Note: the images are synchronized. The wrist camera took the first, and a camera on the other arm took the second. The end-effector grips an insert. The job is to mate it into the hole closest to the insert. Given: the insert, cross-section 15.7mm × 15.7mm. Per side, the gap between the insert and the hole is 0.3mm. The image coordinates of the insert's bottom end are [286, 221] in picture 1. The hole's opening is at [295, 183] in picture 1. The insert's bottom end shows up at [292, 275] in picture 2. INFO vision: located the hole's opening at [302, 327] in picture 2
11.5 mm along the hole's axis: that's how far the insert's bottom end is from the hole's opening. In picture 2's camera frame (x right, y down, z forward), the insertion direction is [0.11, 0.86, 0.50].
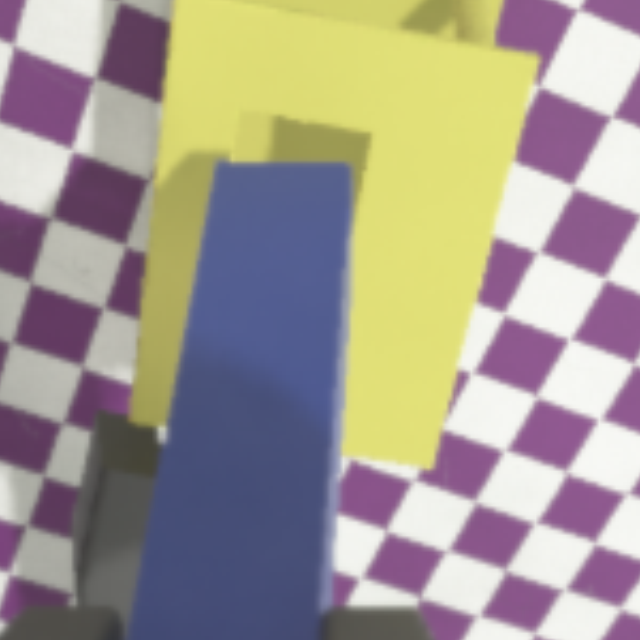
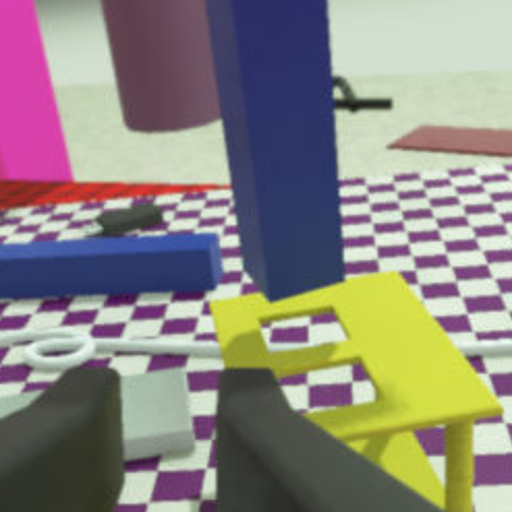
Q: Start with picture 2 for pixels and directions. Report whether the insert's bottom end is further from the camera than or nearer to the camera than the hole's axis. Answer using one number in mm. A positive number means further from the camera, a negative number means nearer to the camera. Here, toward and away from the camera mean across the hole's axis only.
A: 0
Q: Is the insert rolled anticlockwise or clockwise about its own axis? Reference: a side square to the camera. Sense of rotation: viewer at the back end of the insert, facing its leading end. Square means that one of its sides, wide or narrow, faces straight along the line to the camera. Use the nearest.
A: anticlockwise
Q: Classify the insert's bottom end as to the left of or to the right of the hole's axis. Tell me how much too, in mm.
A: left, 1 mm
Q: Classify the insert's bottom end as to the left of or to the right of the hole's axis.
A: left
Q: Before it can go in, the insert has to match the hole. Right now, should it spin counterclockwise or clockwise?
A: clockwise
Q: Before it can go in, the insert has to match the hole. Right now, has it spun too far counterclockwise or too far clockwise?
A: counterclockwise
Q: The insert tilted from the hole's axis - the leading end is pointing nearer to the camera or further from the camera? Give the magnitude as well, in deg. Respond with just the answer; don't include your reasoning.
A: further, 5°
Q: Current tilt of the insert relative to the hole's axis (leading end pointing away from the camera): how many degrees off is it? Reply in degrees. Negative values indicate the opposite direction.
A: +5
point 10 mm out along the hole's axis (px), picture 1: [292, 221]
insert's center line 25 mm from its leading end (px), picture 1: [271, 348]
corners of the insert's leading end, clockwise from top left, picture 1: [216, 160], [352, 163], [352, 279], [224, 276]
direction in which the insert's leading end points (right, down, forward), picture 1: [0.03, -0.72, 0.69]
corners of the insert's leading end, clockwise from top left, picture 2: [242, 269], [314, 249], [345, 281], [269, 303]
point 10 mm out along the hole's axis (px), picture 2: [298, 282]
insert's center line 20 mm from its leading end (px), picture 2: [282, 180]
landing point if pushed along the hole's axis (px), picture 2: [298, 327]
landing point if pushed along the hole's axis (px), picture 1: [289, 178]
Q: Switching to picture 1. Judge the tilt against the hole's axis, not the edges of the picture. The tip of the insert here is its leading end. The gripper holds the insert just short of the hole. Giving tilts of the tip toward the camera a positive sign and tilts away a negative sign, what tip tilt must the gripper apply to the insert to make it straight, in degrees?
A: -5°
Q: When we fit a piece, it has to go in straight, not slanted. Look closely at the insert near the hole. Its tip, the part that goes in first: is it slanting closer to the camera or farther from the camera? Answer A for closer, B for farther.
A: A
